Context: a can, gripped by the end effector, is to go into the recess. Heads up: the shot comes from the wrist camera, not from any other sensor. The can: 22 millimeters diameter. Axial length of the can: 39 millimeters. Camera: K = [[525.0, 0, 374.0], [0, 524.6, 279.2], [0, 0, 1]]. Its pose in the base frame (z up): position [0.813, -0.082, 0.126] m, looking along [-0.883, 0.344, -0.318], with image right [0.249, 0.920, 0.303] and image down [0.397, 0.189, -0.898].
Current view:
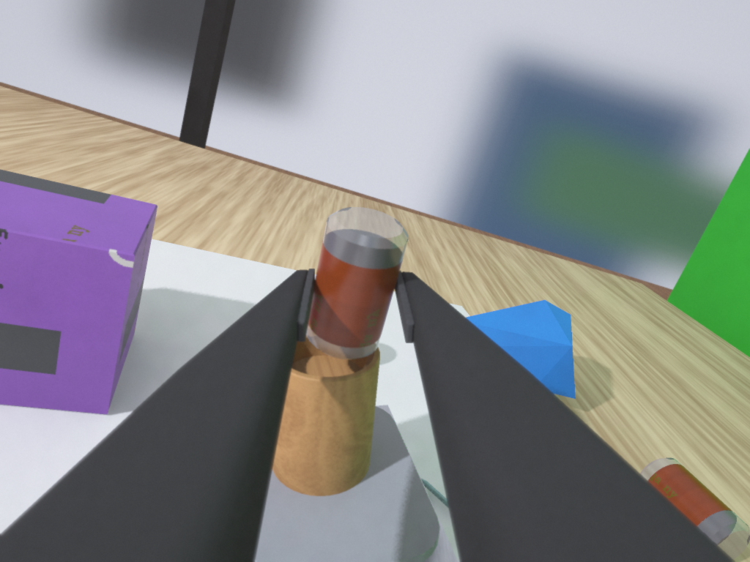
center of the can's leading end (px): (341, 339)
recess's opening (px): (326, 349)
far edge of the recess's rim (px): (328, 330)
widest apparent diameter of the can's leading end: 60 px
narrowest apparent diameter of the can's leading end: 36 px
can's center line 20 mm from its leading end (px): (354, 283)
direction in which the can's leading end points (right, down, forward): [-0.22, 0.85, 0.49]
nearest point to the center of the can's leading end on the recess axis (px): (327, 341)
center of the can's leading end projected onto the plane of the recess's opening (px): (340, 348)
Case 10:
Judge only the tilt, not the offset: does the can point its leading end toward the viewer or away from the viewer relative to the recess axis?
away
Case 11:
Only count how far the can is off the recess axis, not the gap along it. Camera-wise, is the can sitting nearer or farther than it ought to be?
farther
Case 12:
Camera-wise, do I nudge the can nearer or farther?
nearer
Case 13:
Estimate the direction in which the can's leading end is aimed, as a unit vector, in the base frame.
[-0.15, 0.13, -0.98]
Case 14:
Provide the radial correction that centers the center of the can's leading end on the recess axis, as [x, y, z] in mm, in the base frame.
[0.3, -4.2, -1.0]
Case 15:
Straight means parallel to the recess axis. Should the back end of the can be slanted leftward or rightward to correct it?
It should be slanted leftward.
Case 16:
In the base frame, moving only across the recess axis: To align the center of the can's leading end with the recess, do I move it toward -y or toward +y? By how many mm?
4 mm -y
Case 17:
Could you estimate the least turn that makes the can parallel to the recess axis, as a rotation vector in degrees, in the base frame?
[6, -8, -2]
